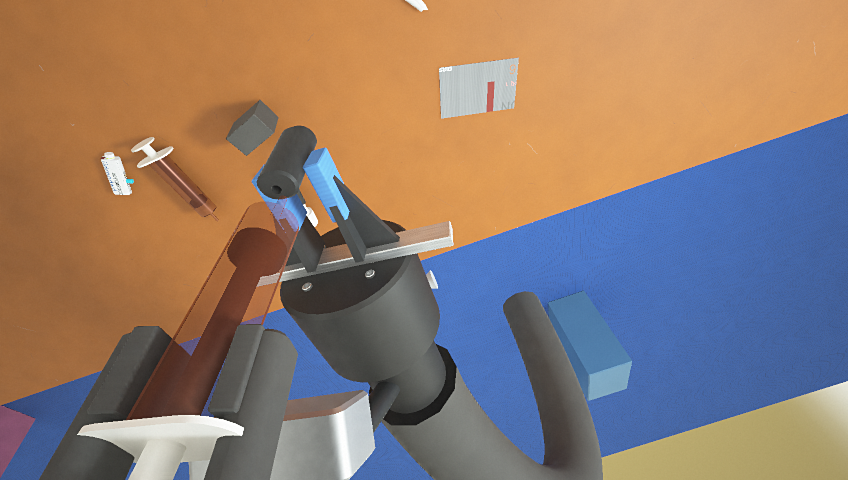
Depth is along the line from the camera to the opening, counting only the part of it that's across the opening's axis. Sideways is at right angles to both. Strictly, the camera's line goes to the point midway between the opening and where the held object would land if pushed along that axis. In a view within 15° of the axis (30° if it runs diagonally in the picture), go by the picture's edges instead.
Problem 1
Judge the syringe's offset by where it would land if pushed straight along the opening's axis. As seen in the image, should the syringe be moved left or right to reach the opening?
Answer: Left
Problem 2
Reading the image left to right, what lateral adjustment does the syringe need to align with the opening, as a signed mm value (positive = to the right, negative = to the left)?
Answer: -4 mm
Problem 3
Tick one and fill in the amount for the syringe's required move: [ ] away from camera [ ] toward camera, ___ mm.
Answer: Toward camera, 1 mm
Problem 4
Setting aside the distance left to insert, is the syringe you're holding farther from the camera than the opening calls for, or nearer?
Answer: Farther
